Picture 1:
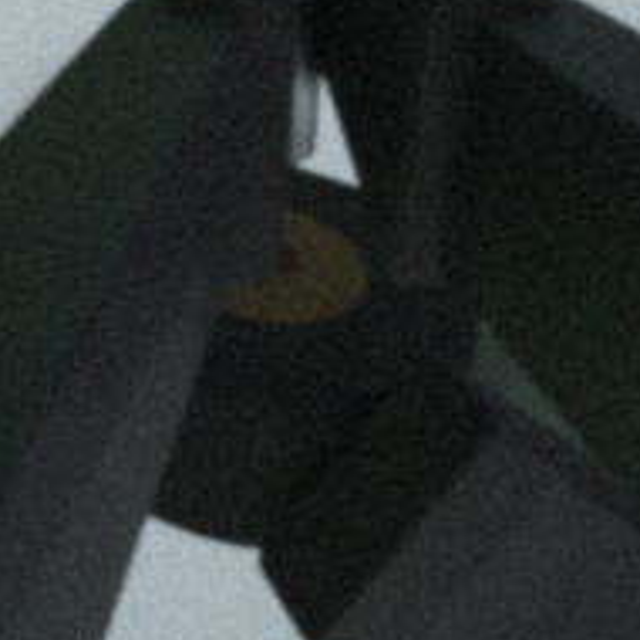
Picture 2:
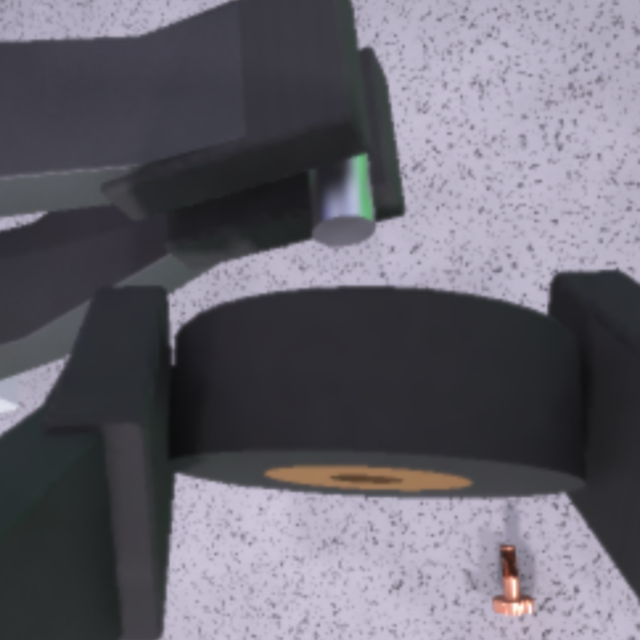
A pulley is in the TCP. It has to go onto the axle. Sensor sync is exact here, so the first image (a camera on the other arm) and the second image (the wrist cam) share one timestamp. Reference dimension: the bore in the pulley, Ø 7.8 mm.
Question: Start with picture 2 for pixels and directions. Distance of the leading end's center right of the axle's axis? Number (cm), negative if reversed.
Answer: 0.15
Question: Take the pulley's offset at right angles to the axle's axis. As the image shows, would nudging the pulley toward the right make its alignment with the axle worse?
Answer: Yes
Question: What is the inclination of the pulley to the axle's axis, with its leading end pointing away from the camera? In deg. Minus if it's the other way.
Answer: -7
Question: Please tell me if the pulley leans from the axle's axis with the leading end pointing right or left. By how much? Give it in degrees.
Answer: Right, 6 degrees
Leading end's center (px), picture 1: (261, 255)
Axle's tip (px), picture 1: (276, 142)
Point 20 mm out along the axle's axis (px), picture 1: (265, 309)
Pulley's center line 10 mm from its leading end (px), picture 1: (249, 342)
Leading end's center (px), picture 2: (368, 345)
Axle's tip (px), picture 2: (343, 231)
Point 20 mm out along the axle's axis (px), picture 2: (359, 394)
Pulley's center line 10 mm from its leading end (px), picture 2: (367, 436)
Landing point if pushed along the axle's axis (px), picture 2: (356, 230)
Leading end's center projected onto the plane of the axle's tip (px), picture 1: (269, 133)
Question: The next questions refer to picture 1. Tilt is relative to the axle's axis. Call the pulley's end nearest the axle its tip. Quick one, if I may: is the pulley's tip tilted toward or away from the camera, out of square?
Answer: Away
